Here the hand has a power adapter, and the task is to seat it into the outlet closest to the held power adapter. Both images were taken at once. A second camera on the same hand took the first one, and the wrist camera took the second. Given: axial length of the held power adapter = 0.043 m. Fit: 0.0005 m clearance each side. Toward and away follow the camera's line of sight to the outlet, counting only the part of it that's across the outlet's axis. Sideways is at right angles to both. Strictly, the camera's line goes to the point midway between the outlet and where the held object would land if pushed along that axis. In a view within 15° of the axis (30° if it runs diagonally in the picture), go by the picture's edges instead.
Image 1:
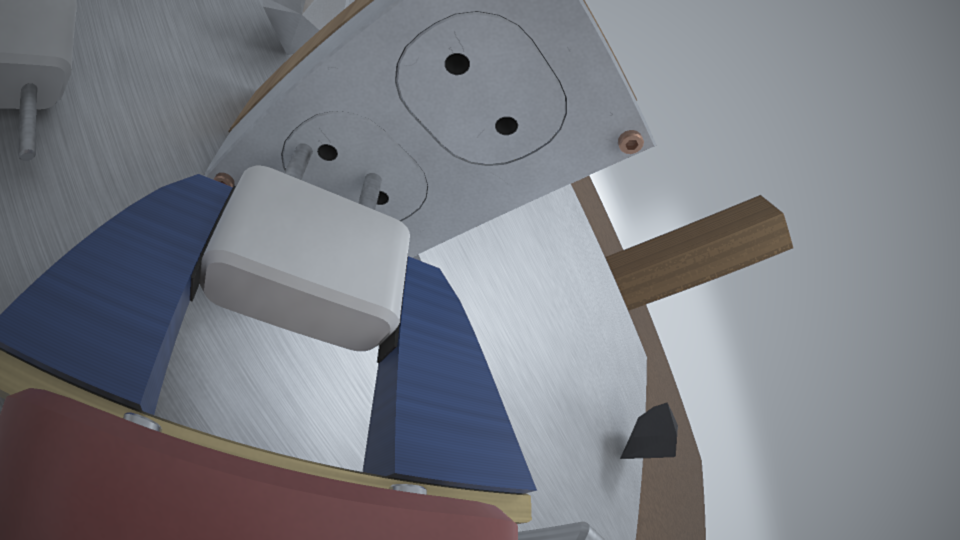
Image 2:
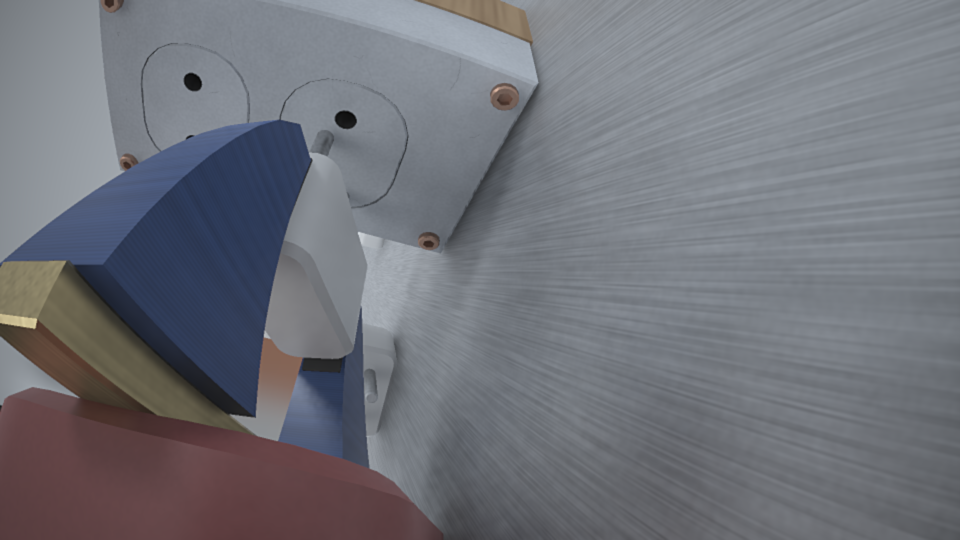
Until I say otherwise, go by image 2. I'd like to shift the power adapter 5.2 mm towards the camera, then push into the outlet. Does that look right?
No. Roll the power adapter 23° clockwise, as seen from its tail end. Then make that move, and slide it straight in.
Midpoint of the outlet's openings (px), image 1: (354, 175)
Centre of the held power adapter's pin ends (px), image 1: (339, 163)
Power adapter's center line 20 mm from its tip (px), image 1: (320, 221)
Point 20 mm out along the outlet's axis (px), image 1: (337, 234)
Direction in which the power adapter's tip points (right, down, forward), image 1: [0.00, -0.79, 0.61]
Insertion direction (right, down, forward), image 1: [0.00, -0.79, 0.61]
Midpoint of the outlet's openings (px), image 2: (337, 150)
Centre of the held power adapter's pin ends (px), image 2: (334, 166)
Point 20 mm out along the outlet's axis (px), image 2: (317, 208)
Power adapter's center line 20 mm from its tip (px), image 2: (314, 224)
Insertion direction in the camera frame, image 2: [0.00, -0.79, 0.61]
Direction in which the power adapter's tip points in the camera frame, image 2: [0.00, -0.79, 0.61]
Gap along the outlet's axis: 0.1 mm
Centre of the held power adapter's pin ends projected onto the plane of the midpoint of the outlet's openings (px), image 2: (334, 166)
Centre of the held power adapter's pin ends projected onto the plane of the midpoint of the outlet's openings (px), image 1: (339, 163)
